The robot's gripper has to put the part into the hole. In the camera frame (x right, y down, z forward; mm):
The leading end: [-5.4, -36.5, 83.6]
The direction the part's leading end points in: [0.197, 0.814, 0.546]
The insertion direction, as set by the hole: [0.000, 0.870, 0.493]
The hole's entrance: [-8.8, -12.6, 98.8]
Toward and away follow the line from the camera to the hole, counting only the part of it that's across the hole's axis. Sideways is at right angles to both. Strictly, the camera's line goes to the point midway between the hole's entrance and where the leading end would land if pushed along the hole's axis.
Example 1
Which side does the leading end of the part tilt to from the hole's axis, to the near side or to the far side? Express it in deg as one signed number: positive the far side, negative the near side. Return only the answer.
3

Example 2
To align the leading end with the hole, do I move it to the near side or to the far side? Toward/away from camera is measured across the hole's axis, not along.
Far side

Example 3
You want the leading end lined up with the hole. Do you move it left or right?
Left

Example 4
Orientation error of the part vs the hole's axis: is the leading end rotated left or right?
Right
